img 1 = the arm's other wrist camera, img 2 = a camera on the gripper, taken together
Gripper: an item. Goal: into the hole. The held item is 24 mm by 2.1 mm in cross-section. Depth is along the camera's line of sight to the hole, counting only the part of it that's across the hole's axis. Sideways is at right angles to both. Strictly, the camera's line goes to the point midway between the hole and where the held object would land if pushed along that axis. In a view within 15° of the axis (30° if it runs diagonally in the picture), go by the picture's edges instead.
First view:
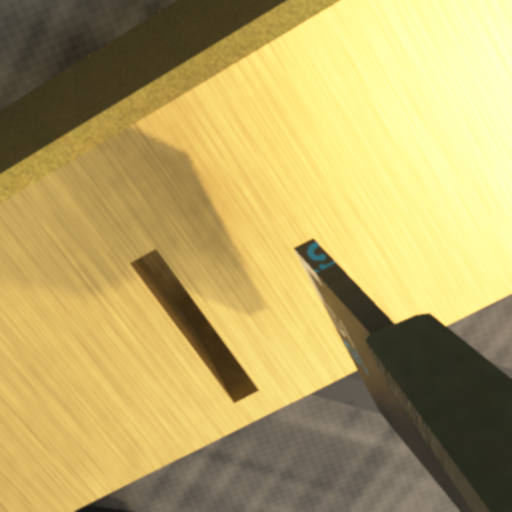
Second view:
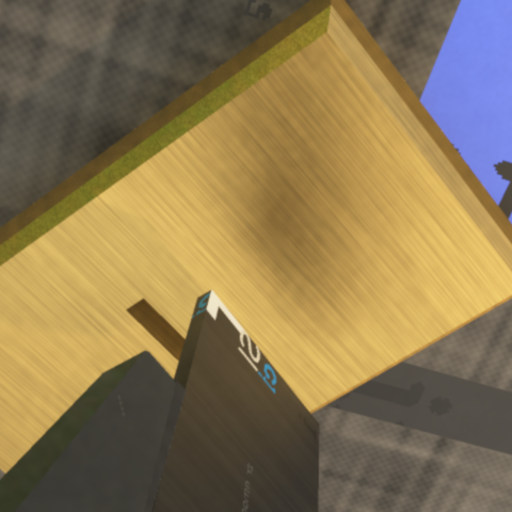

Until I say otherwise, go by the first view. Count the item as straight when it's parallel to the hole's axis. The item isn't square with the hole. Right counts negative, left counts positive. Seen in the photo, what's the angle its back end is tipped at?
-3°
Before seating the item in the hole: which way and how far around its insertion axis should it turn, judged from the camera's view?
counterclockwise 5°
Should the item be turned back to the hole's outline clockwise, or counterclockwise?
counterclockwise
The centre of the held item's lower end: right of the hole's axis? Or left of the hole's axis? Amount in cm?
right, 1.34 cm
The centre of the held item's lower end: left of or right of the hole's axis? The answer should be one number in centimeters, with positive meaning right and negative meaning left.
1.34
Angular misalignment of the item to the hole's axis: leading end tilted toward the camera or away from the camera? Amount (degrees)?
away, 1°
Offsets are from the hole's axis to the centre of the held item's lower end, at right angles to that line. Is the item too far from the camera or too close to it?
Too close to the camera, by 0.7 mm.
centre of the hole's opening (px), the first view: (196, 329)
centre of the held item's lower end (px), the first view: (346, 327)
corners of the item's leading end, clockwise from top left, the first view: (292, 247), (312, 236), (397, 402), (378, 410)
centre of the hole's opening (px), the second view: (195, 363)
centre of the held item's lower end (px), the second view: (260, 362)
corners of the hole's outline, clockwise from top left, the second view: (125, 309), (143, 298), (260, 413), (242, 423)
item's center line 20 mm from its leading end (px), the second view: (243, 497)
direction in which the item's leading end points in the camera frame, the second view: [-0.03, -0.32, 0.95]
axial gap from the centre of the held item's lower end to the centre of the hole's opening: 0.90 cm
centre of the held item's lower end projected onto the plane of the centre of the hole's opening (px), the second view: (268, 315)
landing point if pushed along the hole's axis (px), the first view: (302, 270)
